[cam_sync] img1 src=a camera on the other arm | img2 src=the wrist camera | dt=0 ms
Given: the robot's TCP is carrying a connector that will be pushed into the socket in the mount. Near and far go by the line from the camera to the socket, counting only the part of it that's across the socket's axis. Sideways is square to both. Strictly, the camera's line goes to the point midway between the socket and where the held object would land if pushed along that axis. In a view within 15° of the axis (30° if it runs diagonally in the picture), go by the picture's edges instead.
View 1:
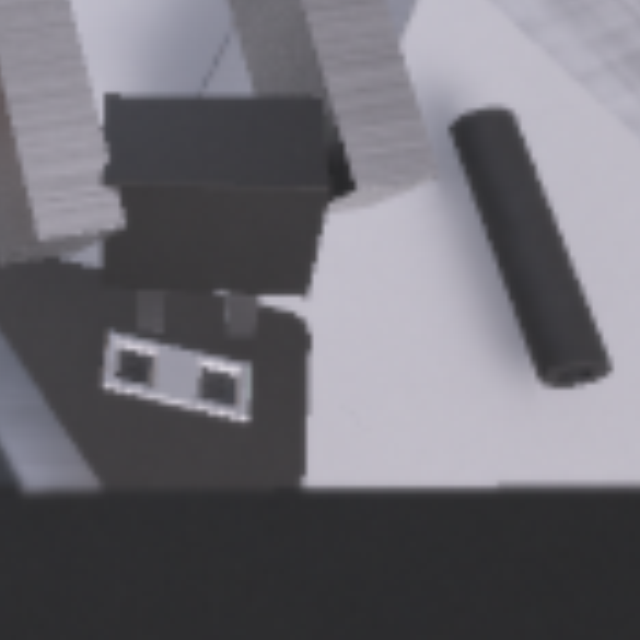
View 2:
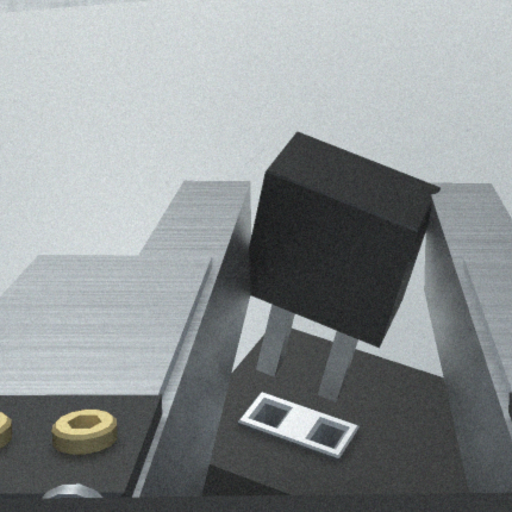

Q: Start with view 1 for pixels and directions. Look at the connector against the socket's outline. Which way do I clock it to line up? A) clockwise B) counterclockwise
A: A
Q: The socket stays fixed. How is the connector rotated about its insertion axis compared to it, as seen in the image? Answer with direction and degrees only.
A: counterclockwise 6 degrees
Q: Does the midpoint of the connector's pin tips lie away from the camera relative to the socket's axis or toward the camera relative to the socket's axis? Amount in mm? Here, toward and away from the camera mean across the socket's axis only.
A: Away, 1 mm
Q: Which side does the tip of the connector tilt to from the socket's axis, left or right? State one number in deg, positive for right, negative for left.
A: 11
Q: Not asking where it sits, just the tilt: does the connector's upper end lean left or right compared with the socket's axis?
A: Left
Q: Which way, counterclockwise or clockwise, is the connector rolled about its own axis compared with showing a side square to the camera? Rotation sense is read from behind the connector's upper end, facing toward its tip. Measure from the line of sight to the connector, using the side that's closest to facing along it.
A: Counterclockwise
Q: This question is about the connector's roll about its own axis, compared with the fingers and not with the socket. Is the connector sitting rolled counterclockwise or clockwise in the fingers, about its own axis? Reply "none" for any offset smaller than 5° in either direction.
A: Clockwise
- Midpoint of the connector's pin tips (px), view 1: (193, 322)
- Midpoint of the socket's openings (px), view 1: (177, 374)
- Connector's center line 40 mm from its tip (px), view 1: (209, 167)
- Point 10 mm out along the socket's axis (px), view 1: (194, 345)
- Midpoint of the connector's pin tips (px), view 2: (299, 379)
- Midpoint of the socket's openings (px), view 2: (298, 422)
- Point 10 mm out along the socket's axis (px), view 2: (299, 383)
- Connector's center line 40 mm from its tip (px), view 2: (347, 209)
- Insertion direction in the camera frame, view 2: [-0.07, 0.84, 0.53]
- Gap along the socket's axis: 13 mm
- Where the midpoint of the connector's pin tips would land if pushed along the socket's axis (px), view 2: (298, 430)
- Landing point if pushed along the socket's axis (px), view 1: (171, 360)
